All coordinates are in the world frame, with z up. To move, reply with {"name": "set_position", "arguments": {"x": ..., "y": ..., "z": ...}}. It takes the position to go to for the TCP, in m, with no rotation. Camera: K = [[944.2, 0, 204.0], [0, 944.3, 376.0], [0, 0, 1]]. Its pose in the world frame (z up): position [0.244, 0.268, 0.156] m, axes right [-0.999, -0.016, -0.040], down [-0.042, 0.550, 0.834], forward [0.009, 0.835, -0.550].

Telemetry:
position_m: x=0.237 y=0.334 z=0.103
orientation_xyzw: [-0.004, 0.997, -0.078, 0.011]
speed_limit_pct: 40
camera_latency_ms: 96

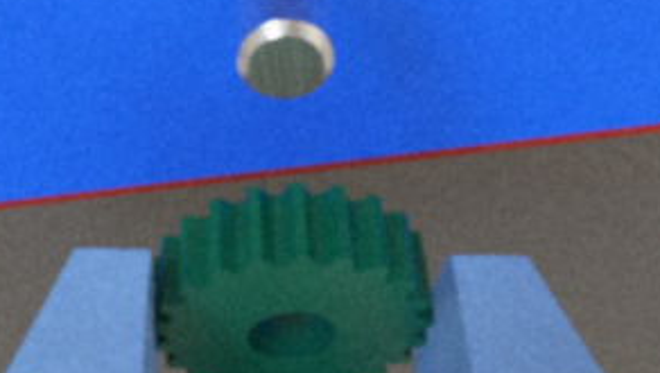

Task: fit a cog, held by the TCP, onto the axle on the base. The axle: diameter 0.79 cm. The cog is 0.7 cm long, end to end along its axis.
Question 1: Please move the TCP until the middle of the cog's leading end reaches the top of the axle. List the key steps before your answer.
Now at x=0.237 y=0.334 z=0.103
Move by x=0.002 y=-0.017 z=-0.007
x: 0.237 + 0.002 = 0.239
y: 0.334 - 0.017 = 0.317
z: 0.103 - 0.007 = 0.096
Answer: {"name": "set_position", "arguments": {"x": 0.239, "y": 0.317, "z": 0.096}}
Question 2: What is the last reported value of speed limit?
40%
